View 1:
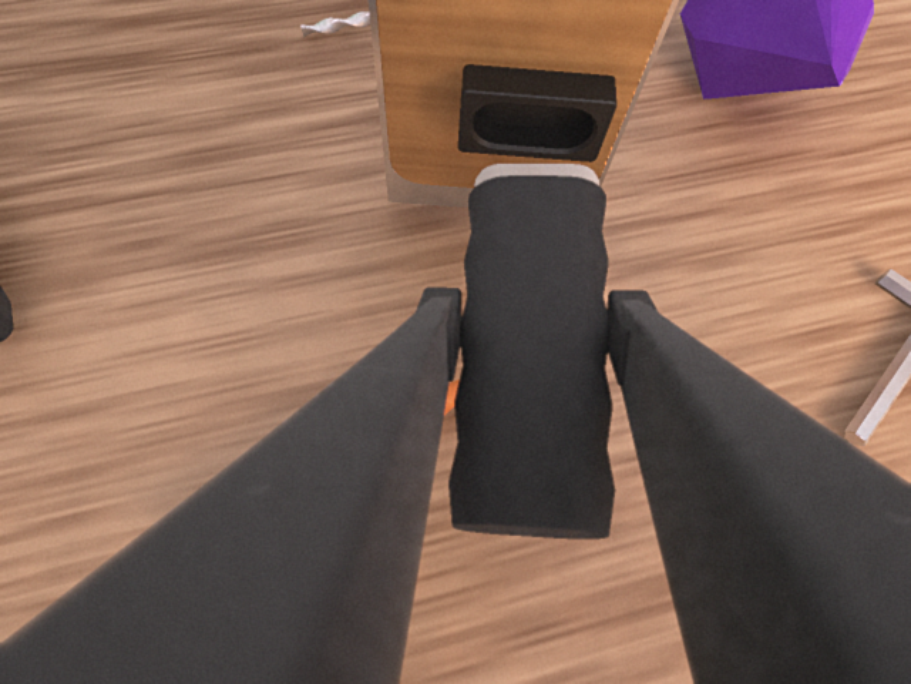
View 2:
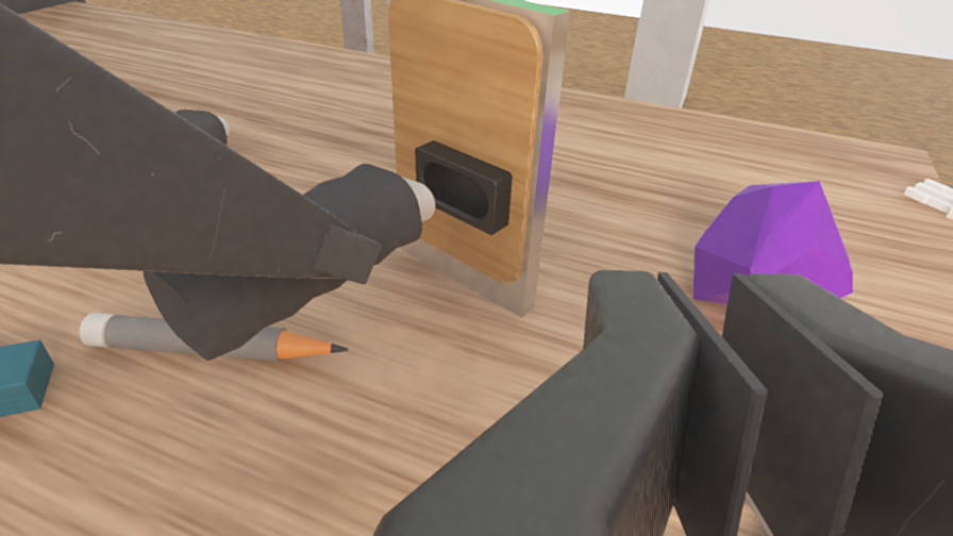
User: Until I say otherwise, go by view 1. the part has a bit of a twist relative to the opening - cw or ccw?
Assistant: ccw

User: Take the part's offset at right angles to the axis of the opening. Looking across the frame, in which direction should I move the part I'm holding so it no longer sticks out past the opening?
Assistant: To the left.

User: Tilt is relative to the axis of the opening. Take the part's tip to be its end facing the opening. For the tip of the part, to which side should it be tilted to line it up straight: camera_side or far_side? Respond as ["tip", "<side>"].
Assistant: ["tip", "far_side"]

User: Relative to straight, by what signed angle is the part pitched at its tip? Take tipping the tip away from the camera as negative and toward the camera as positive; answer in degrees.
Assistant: +2°

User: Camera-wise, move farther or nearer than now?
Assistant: Farther

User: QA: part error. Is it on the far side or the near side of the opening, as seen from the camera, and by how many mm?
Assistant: Near side, 8.8 mm
